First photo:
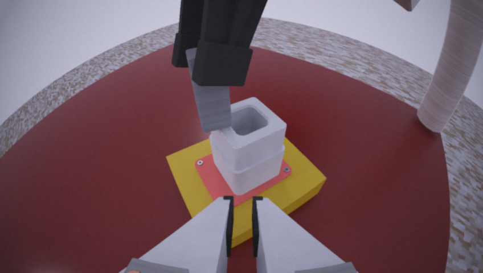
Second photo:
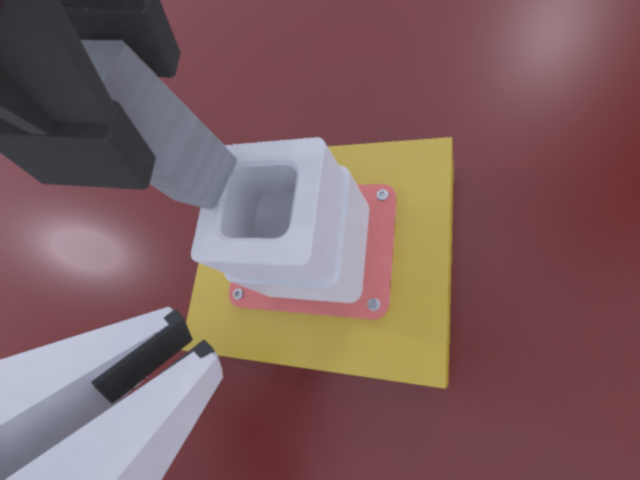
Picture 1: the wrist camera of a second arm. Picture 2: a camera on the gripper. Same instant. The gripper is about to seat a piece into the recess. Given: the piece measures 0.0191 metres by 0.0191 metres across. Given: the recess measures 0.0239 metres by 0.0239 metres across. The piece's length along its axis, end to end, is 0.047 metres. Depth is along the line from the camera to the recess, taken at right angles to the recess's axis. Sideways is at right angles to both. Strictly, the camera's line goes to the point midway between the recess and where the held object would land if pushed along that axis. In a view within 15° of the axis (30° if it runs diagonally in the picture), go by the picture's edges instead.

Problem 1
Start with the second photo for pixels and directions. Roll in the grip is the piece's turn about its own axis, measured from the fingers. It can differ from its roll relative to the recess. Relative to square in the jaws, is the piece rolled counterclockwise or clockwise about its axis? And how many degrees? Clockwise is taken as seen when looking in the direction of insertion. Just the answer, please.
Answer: clockwise, 18 degrees

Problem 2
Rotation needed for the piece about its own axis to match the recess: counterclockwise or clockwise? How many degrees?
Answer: counterclockwise, 13 degrees

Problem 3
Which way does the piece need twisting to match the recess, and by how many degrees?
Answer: Counterclockwise, 13°

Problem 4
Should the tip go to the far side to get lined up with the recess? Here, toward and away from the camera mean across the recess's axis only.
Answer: no

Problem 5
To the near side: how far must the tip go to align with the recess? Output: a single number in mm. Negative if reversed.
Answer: +19.9

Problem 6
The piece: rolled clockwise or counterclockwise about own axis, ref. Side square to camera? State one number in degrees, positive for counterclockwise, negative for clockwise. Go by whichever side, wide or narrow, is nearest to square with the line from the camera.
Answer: +21

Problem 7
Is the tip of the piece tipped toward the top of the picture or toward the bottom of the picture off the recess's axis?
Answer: down

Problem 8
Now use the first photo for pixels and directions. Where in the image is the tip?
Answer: (215, 121)

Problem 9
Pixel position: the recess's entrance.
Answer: (246, 118)

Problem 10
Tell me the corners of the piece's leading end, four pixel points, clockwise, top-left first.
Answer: (199, 116), (226, 110), (233, 126), (203, 133)

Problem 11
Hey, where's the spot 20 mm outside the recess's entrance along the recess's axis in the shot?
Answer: (246, 93)

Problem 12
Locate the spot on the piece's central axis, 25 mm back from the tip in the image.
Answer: (209, 87)

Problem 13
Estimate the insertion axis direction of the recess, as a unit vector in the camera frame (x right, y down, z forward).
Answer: [0.01, 0.71, 0.71]

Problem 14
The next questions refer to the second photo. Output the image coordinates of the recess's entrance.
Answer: (255, 199)

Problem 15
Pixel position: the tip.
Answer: (204, 178)

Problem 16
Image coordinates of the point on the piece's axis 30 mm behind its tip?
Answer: (136, 122)

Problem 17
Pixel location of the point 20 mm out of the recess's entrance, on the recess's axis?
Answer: (219, 169)

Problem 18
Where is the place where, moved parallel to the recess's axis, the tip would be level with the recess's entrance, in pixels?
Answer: (207, 181)

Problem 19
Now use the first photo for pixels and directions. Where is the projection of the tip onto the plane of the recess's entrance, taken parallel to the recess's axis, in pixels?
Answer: (215, 123)

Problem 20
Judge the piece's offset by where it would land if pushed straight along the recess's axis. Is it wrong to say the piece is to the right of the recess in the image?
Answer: Yes

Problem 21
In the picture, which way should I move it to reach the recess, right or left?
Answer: right
